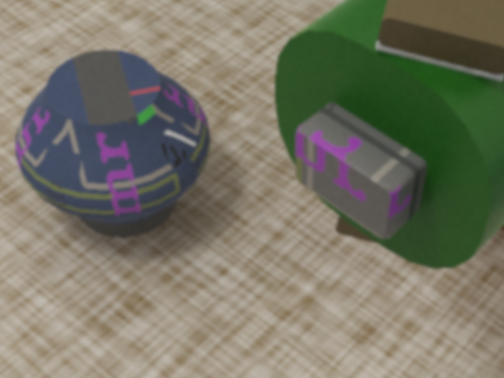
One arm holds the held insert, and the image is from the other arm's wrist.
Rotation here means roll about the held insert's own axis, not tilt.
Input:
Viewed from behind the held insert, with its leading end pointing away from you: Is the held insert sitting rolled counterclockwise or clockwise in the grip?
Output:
clockwise
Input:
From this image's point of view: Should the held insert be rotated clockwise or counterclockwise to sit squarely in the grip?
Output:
clockwise
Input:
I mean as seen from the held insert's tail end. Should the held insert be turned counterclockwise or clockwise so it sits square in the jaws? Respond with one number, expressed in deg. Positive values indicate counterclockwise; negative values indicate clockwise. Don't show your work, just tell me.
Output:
7
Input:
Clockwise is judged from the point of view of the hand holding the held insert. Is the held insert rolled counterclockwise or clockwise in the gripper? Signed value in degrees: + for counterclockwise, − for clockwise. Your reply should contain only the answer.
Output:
-7
